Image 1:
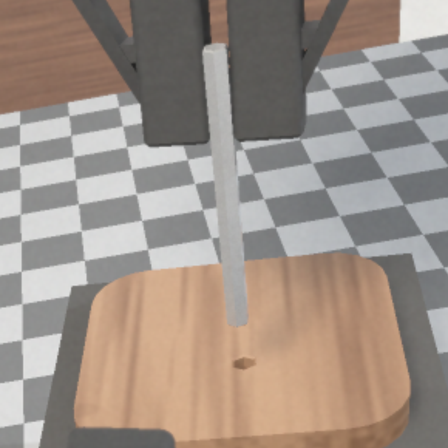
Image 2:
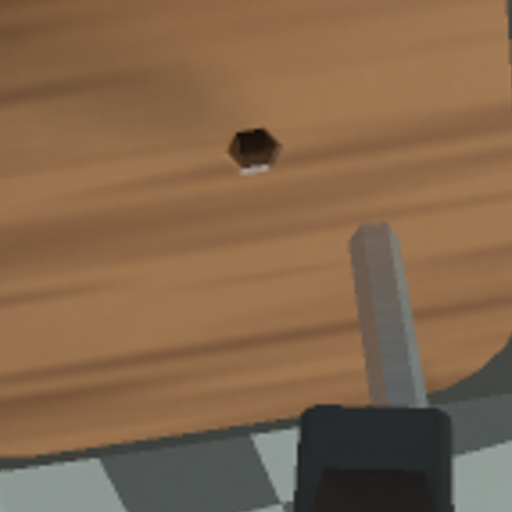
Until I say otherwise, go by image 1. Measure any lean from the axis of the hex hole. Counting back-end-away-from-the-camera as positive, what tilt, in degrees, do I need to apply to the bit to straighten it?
-2 degrees

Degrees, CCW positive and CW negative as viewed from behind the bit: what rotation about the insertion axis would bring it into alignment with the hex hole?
7°

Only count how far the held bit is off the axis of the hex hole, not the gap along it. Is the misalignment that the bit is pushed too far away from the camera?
No

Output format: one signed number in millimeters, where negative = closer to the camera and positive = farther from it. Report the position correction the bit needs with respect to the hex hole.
7

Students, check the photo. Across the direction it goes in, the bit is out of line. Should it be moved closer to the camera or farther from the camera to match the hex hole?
Farther
